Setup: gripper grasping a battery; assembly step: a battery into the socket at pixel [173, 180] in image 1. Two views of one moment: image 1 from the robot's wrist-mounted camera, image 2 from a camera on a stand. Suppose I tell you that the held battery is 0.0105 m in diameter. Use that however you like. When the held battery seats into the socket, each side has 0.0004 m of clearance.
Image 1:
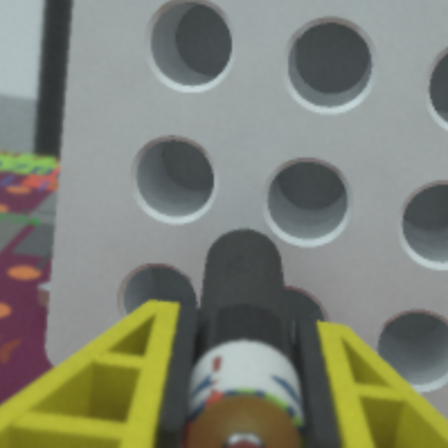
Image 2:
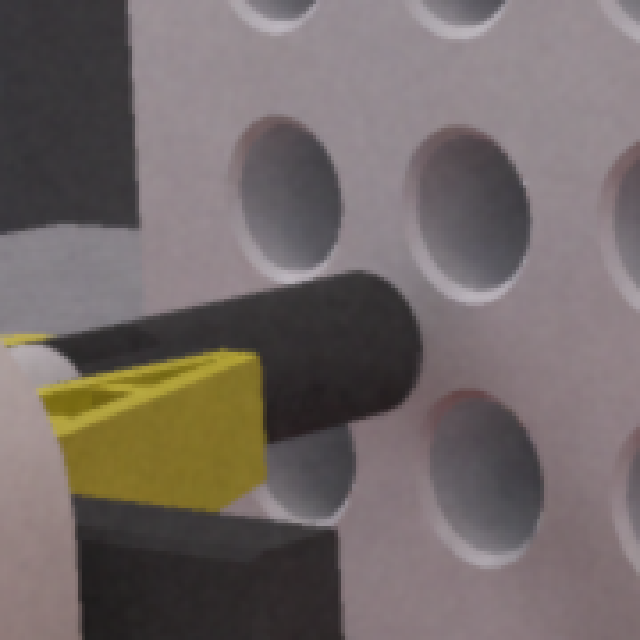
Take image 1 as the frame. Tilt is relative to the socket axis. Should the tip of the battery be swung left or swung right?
It should be swung right.

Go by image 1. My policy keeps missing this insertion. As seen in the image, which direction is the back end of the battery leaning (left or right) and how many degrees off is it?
Right, 7 degrees

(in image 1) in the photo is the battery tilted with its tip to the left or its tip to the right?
left

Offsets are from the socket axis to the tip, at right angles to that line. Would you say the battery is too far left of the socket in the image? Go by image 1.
No

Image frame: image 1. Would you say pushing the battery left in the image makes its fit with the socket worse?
No

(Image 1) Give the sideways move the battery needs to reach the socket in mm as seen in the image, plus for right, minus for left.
-10.3 mm

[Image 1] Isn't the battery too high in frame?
No
